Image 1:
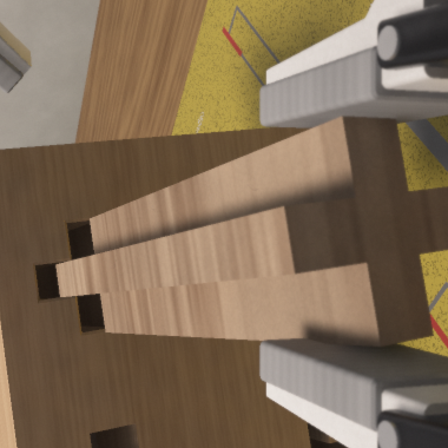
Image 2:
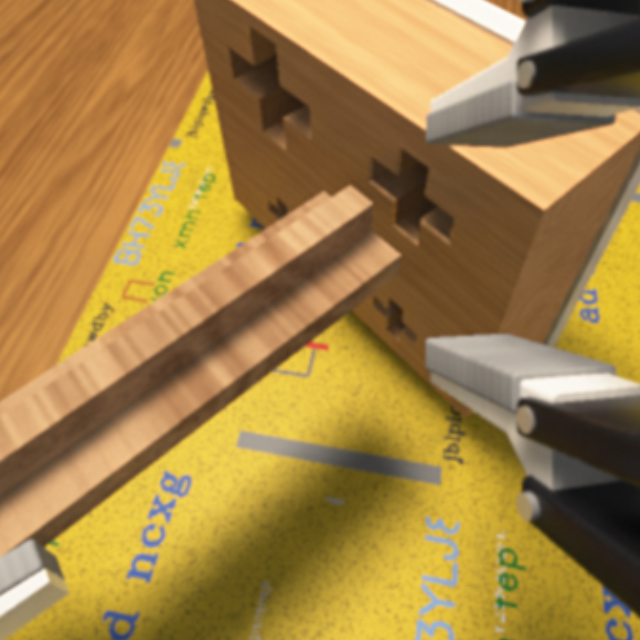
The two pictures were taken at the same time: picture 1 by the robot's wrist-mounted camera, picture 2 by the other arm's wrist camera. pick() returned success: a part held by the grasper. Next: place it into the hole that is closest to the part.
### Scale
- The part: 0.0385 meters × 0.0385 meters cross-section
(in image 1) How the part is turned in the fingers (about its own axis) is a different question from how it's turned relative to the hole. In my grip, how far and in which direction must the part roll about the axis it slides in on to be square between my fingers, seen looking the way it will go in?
6° clockwise
